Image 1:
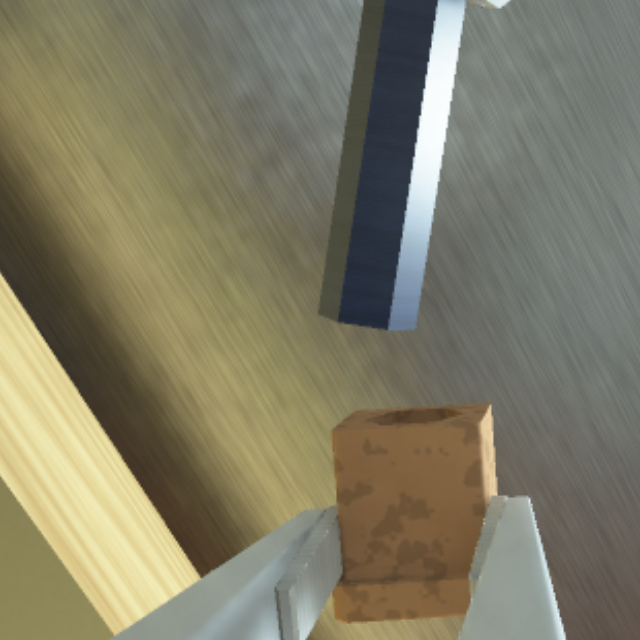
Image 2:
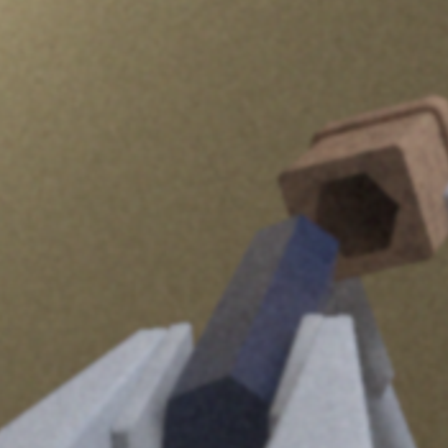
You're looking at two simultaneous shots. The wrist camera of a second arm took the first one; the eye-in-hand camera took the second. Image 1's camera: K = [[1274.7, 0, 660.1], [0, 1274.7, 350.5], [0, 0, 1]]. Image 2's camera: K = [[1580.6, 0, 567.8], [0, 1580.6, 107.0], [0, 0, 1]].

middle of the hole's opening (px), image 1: [414, 416]
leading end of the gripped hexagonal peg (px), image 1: [366, 321]
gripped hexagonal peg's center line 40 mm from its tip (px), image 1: [411, 22]
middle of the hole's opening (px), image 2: [355, 216]
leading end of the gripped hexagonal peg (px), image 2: [294, 259]
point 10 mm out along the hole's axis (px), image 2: [335, 237]
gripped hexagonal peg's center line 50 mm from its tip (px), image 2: [243, 383]
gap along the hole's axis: 13 mm
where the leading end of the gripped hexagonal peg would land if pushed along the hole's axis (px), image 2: [323, 230]
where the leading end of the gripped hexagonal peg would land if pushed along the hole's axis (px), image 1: [374, 419]
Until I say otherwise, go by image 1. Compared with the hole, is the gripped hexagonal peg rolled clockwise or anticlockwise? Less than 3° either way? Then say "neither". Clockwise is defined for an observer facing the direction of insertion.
anticlockwise
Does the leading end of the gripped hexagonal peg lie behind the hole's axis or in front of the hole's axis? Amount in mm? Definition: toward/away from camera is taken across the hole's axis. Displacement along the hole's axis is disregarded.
0 mm
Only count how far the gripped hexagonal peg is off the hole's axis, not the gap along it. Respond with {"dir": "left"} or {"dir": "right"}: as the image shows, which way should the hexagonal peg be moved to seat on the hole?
{"dir": "right"}
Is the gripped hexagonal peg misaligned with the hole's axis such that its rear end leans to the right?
yes
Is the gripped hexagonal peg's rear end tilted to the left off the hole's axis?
no
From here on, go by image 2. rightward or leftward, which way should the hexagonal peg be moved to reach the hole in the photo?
rightward
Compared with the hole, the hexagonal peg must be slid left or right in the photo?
Right
